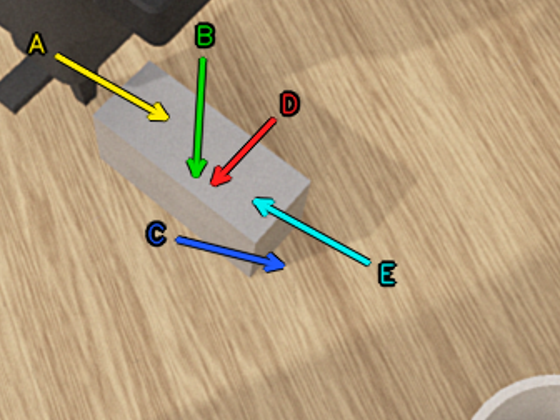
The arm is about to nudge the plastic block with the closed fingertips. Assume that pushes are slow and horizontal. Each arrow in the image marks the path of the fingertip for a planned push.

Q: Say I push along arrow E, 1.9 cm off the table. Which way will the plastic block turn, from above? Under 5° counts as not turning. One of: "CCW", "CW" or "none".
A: none
